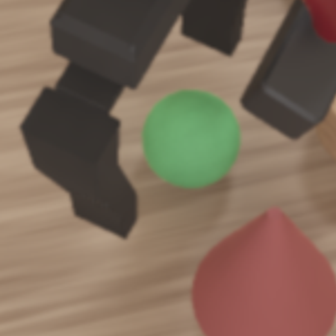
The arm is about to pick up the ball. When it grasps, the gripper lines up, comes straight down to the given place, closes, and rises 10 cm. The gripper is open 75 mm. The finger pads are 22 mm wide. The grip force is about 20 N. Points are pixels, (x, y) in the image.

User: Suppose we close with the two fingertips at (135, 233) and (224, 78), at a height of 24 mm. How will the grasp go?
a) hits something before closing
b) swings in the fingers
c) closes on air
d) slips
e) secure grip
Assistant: e
